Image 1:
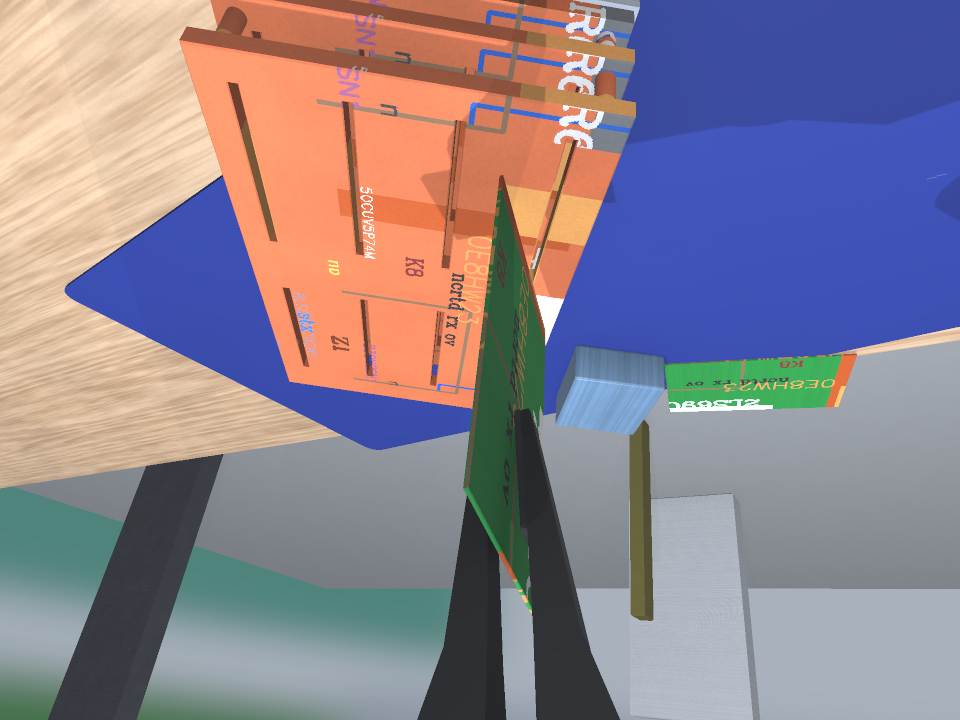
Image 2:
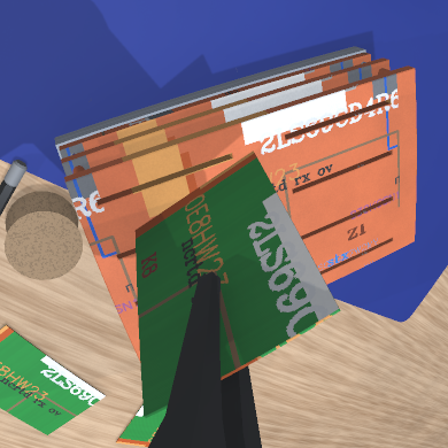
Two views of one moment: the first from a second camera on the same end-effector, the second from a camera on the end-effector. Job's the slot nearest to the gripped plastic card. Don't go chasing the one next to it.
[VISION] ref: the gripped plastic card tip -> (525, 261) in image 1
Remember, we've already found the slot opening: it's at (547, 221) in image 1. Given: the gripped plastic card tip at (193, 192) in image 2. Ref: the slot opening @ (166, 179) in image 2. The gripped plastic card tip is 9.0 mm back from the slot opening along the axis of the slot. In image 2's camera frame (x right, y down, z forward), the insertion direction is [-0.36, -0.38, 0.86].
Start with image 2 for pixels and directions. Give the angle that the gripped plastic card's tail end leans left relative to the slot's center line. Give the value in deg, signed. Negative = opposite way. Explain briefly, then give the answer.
Tip at (193, 192)
50 mm back along its center line: (213, 275)
If it were straight, that would be at (247, 264)
The difference has a component of 33.7 px left
At about 3.33 px/mm, that's 33.7 / 3.33 = 10.1 mm
Its tail end leans asin(10.1 / 50) = 12° that way, so its tip points right
So: 12
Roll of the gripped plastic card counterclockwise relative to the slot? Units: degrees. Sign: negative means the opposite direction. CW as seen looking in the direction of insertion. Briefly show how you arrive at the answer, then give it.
Across its tip, its midline runs from (138, 228) to (250, 153)
Matched to the slot, that would run from (126, 208) to (259, 175)
So it's rolled about 23° counterclockwise
So: 23
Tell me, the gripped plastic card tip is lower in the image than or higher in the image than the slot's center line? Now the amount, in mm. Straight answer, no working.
2.8 mm lower
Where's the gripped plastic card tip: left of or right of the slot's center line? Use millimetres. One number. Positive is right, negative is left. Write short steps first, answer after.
Tip at (193, 192), slot at (166, 179)
Gap along the axis ≈ 9.0 mm
Pushed straight in, it lands at (185, 182)
Its miss has a component of 19.5 px right
Scale that way ≈ 2.53 px/mm
Offset = 19.5 / 2.53 = 7.7 mm
So: 7.7
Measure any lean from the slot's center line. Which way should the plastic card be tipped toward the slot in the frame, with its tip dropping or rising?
dropping
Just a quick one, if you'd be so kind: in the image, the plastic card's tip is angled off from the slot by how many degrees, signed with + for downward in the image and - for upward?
-2°
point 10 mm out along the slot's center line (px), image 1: (545, 250)
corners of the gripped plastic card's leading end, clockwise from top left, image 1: (500, 180), (504, 179), (544, 327), (541, 327)
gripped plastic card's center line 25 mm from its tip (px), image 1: (521, 326)
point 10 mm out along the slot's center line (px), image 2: (173, 189)
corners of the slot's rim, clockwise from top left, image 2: (96, 200), (231, 153), (232, 158), (98, 205)
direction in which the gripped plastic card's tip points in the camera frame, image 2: [-0.16, -0.44, 0.88]
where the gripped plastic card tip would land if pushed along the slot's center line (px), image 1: (527, 235)
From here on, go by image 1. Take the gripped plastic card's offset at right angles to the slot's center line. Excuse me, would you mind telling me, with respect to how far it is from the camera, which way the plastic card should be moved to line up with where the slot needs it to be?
Nearer the camera
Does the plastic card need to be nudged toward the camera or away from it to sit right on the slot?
Toward it
